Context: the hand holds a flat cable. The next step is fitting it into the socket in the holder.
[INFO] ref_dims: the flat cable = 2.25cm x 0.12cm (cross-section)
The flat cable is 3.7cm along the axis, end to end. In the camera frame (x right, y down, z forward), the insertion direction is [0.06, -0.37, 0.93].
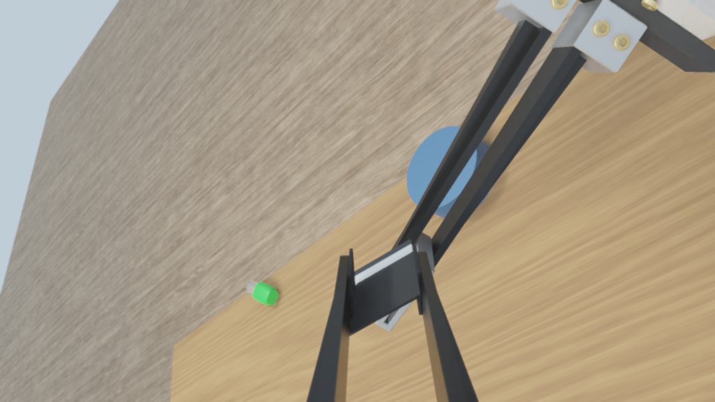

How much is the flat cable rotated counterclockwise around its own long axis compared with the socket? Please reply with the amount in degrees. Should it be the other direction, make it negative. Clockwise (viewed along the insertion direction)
-26.4

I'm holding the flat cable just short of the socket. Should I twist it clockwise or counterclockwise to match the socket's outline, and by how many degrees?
Counterclockwise, 26.4 degrees.

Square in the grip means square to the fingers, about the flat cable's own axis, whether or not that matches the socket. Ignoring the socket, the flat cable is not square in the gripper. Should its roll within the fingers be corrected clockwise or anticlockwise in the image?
Clockwise

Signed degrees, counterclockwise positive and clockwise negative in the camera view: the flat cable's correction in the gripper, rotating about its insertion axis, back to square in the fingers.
-29.2°

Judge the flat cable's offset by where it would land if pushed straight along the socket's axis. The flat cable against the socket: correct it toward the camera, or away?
away

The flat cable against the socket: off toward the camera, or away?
toward the camera

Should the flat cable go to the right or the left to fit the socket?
It should go to the right.

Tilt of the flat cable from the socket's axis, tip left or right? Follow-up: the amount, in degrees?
2.6 deg left

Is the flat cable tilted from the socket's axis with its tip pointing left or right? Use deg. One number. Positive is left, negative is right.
2.6

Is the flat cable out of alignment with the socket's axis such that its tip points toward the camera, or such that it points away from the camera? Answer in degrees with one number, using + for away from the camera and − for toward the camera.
3.9

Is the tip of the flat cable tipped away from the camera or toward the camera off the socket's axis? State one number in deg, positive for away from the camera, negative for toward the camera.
3.9
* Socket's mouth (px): x=404, y=299
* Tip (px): x=380, y=258
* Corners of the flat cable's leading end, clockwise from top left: x=350, y=273, x=410, y=238, x=412, y=241, x=352, y=276
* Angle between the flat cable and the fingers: 0.0 deg
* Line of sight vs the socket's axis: 31.5 deg
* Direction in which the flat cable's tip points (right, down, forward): [0.02, -0.31, 0.95]
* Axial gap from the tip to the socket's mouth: 2.1 mm
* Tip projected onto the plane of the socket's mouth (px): x=381, y=254
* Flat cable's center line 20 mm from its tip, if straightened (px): x=378, y=290
